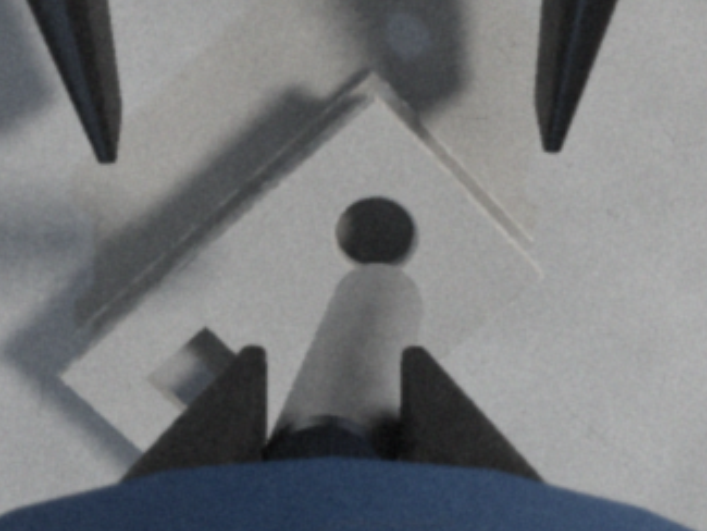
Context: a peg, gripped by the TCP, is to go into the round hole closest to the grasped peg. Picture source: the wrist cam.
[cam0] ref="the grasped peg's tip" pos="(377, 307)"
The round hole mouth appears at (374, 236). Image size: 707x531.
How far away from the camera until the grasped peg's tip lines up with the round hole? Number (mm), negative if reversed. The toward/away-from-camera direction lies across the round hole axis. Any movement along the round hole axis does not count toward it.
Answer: +5
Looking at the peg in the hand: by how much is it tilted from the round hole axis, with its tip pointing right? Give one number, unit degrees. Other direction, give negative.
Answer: +4
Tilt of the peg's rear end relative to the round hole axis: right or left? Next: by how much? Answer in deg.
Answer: 4° left
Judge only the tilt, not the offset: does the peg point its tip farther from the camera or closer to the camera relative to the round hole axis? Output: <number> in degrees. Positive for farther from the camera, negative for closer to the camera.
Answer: +11
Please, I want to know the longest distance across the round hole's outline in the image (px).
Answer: 80
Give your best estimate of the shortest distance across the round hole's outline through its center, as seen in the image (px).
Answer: 74
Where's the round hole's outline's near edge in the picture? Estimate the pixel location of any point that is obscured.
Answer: (372, 198)
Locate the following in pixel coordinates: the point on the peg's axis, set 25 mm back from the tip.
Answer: (365, 347)
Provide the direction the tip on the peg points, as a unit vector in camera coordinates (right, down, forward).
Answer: [0.05, -0.20, 0.98]
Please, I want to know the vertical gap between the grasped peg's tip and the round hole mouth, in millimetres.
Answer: 43
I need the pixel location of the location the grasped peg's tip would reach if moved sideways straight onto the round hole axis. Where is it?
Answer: (381, 337)
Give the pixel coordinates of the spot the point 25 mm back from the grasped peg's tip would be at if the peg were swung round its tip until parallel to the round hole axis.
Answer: (381, 380)
